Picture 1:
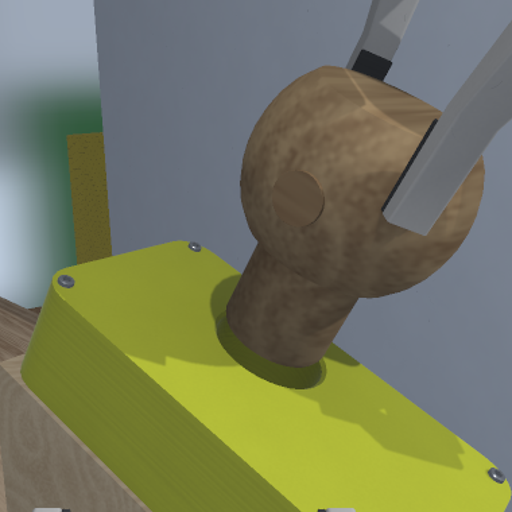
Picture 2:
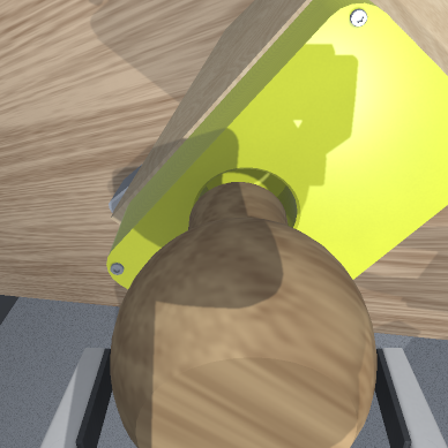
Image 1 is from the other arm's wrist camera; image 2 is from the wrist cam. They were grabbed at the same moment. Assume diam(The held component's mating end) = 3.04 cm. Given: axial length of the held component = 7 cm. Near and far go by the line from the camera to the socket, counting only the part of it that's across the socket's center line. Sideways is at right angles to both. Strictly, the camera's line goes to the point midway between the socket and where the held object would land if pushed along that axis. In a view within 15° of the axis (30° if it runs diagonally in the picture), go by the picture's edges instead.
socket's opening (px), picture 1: (271, 346)
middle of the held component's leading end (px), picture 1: (273, 331)
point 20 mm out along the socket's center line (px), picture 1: (302, 289)
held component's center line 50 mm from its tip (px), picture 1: (357, 180)
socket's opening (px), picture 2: (246, 215)
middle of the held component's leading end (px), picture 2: (238, 221)
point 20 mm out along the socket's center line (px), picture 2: (246, 254)
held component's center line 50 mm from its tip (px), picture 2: (243, 348)
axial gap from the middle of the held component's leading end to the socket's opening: 3.2 mm
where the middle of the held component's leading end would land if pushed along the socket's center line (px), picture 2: (238, 215)
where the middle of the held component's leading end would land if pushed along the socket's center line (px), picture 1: (268, 340)
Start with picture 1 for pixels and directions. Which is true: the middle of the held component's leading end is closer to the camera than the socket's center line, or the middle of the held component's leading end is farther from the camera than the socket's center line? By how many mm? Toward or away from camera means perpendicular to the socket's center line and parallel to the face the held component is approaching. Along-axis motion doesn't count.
farther, 2.3 mm
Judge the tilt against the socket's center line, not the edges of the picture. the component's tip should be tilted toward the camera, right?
yes
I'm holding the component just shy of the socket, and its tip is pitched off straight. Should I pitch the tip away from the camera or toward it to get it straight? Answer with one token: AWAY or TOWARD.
TOWARD
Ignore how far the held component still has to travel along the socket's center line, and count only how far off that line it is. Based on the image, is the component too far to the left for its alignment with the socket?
Yes
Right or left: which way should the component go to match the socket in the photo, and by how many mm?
Right, 1.3 mm
